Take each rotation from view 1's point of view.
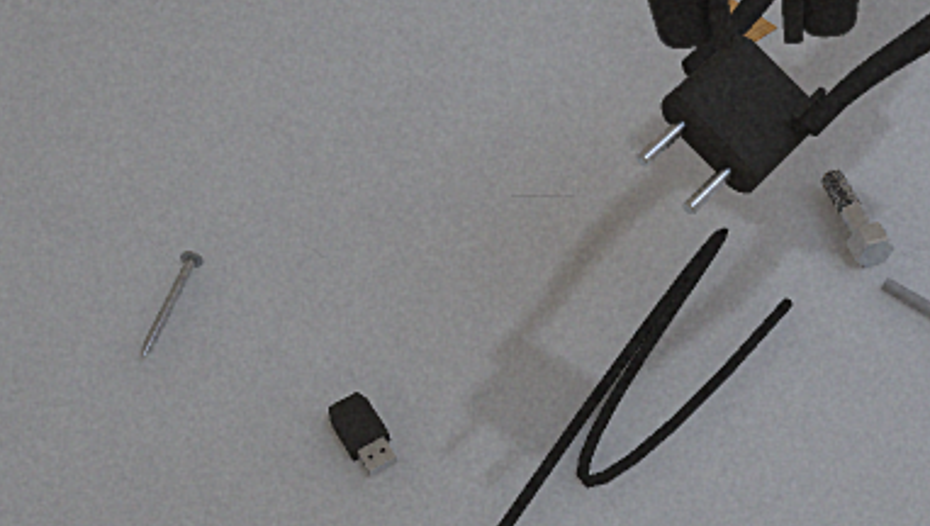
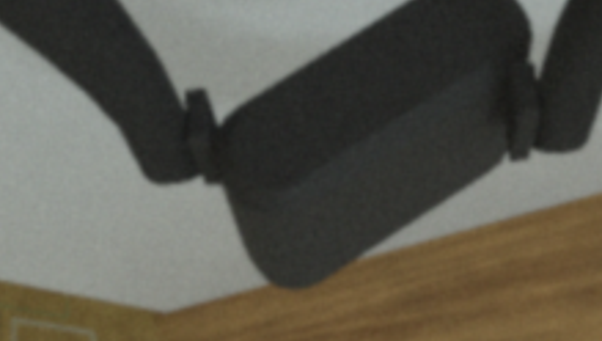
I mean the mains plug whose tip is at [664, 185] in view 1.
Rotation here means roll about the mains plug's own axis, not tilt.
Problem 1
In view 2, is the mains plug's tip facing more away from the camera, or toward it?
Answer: away
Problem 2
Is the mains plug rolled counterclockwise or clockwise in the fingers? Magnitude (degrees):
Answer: 29 degrees clockwise
